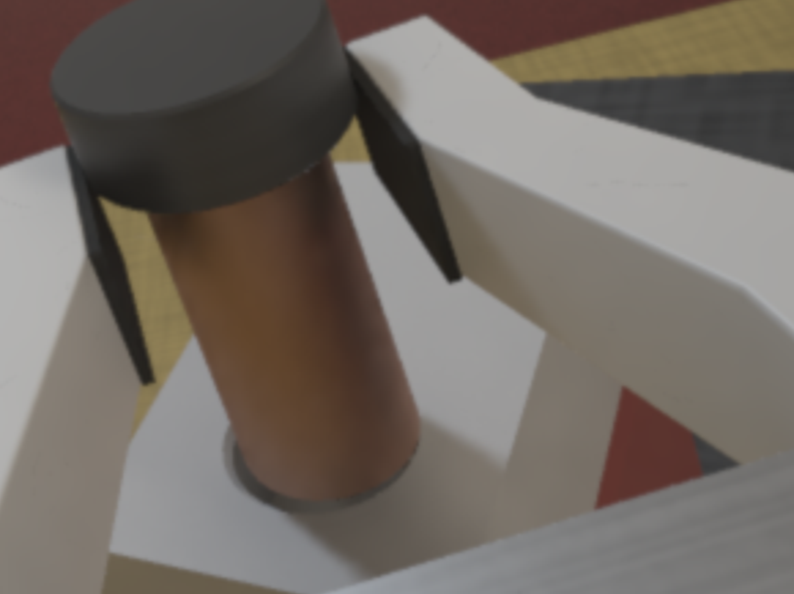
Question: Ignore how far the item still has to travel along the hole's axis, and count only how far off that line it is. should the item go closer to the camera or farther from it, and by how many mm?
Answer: farther from the camera, 3 mm

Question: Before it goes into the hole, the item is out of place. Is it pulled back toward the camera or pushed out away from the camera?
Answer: Pulled back

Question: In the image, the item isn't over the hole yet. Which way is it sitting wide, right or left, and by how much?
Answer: Right, 1 mm

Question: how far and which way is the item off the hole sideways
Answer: 1 mm right

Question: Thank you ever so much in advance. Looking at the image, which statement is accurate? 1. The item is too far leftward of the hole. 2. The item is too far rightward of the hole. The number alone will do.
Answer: 2
